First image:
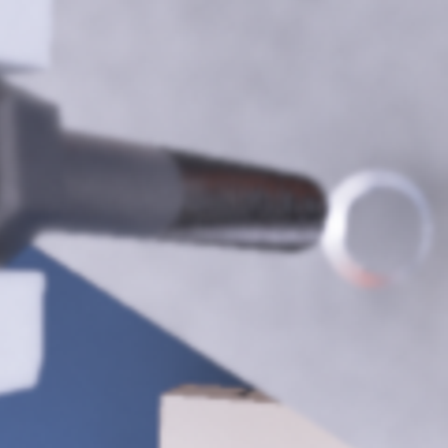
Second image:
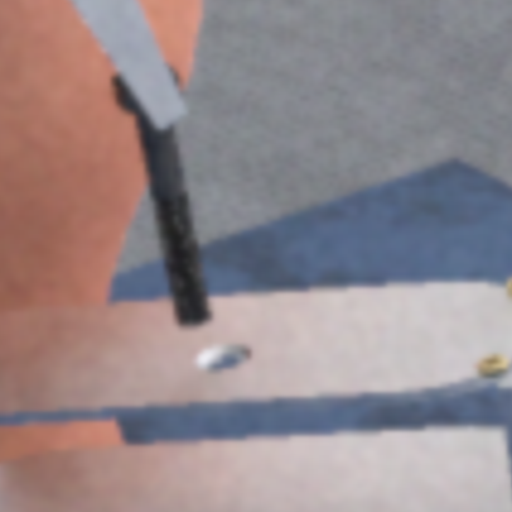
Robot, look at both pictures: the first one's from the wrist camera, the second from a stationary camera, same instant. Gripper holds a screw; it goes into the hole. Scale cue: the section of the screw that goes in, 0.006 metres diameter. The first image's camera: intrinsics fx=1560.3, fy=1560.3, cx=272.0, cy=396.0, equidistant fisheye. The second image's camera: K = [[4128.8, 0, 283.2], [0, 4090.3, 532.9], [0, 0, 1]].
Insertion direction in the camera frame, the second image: [0.17, 0.87, 0.46]
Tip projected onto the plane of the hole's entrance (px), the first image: (335, 219)
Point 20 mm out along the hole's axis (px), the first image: (263, 213)
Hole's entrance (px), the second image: (224, 357)
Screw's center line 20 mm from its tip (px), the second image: (171, 207)
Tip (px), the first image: (296, 213)
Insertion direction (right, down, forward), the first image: [0.43, -0.05, 0.90]
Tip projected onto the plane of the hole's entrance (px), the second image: (202, 360)
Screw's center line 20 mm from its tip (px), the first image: (162, 194)
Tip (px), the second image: (194, 320)
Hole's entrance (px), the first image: (376, 229)
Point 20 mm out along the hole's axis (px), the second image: (202, 245)

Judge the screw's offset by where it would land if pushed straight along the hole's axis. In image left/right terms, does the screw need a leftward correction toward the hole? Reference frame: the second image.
No

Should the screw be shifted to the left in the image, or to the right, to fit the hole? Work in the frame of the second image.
It should be shifted to the right.
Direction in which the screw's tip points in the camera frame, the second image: [0.17, 0.87, 0.46]
